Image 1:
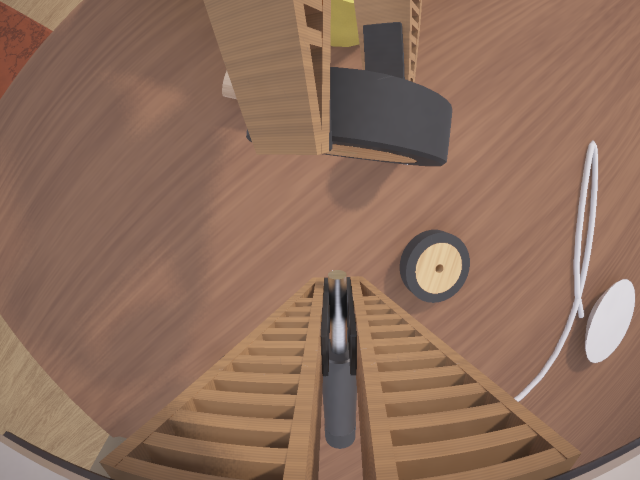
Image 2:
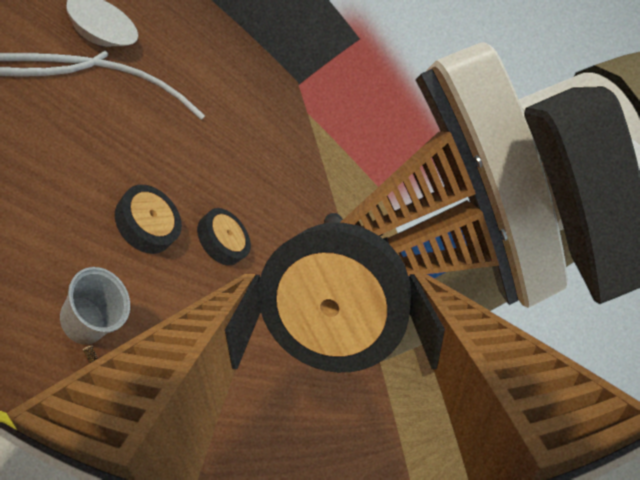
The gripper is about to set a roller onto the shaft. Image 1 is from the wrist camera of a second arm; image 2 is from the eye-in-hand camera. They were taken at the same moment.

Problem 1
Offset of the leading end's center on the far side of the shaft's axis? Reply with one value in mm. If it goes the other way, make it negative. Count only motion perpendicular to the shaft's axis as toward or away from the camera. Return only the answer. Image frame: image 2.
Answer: -3.6
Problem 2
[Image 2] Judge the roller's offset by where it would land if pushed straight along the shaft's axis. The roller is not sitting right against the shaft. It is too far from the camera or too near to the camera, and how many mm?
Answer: Too near to the camera, by 3.6 mm.
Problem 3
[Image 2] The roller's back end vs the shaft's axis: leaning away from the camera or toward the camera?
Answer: toward
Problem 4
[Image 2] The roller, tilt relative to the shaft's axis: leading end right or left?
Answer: right
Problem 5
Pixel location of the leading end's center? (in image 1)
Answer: [345, 152]
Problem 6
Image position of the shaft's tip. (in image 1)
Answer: [337, 274]
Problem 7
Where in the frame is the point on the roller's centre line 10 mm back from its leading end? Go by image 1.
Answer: [350, 112]
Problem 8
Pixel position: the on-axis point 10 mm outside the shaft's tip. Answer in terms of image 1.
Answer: [336, 243]
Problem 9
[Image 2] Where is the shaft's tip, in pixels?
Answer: [336, 265]
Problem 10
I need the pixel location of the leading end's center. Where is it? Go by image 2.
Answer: [339, 291]
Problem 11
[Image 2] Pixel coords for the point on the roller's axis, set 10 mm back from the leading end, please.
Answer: [332, 303]
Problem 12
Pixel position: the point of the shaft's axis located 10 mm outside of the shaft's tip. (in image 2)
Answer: [337, 274]
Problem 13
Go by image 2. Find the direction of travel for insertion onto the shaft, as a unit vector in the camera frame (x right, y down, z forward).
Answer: [0.02, -0.28, 0.96]
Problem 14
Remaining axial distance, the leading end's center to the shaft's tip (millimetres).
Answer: 34.9 mm
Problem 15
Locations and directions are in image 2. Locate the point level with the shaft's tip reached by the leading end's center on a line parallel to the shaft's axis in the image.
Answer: [337, 258]
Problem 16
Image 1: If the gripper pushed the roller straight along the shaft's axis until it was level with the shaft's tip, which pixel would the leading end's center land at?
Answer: [348, 277]
